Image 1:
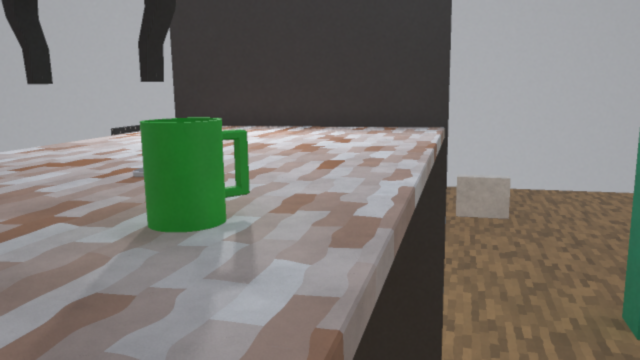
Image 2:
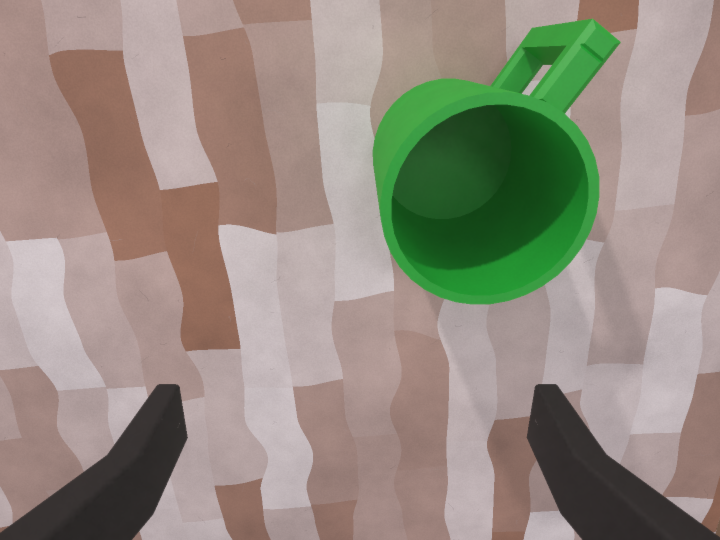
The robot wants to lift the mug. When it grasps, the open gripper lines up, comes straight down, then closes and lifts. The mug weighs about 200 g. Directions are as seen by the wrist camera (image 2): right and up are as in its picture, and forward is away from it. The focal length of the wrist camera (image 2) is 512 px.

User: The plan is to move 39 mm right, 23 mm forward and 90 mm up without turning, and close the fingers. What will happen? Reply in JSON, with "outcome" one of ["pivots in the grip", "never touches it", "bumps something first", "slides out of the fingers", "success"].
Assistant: {"outcome": "success"}
